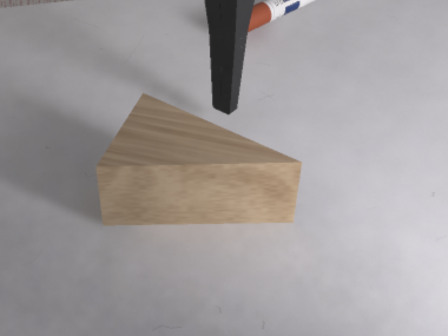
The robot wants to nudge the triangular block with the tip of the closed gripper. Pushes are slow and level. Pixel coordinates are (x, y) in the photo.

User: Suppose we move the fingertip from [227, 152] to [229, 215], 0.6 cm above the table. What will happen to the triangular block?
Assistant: It slides, and turns clockwise by about 30° (seen from above).
